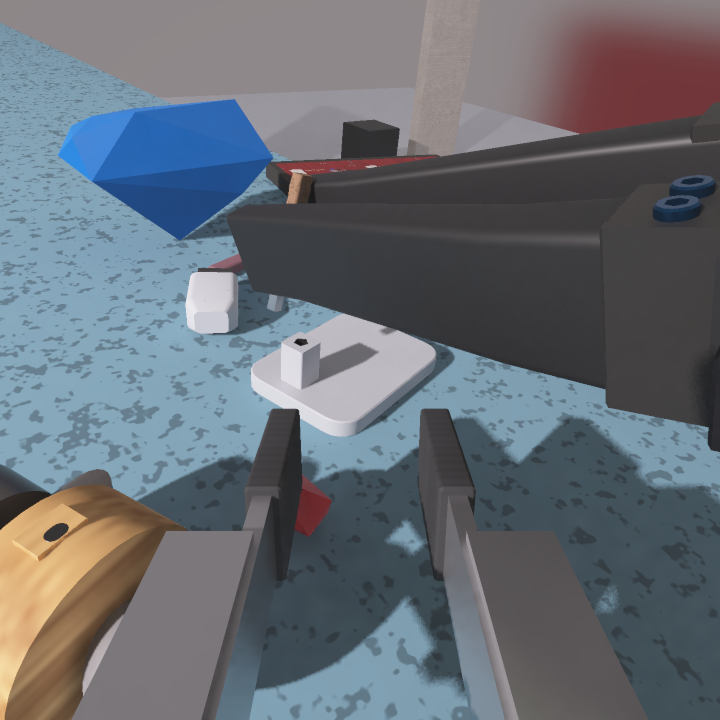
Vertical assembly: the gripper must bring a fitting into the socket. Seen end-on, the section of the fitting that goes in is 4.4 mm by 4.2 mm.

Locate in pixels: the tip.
[273, 309]
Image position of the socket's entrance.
[301, 342]
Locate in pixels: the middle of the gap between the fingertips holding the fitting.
[281, 231]
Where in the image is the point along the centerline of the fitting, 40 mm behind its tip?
[302, 178]
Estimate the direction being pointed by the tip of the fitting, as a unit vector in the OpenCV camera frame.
[-0.26, 0.90, 0.36]
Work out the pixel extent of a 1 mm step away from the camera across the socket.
1.7
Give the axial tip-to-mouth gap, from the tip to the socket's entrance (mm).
12.0 mm
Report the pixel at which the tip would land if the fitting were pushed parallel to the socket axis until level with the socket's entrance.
[273, 341]
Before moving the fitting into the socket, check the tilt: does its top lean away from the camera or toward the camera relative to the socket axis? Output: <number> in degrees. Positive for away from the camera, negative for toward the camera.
+11
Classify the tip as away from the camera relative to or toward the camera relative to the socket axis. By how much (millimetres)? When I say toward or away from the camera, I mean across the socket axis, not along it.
toward, 0.2 mm
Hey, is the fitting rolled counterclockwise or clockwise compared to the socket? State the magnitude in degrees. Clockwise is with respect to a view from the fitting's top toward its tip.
Can't tell exactly from this view: probably between 1 degree counterclockwise and 34 degrees counterclockwise. I'd look again from closer, or from another side.
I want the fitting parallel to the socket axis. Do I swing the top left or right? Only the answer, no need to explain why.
left
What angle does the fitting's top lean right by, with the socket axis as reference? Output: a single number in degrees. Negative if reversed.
+11
